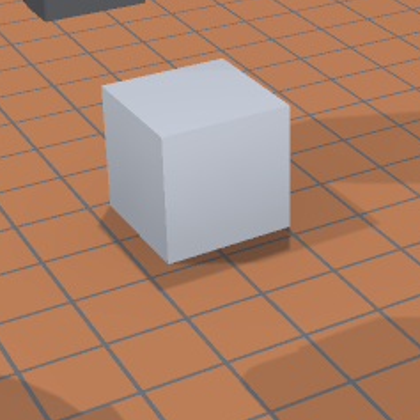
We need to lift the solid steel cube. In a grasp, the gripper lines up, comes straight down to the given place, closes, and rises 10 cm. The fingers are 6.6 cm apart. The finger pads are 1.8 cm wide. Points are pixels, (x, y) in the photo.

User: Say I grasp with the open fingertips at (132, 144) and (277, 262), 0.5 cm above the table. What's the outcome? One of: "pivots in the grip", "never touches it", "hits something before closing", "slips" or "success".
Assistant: success
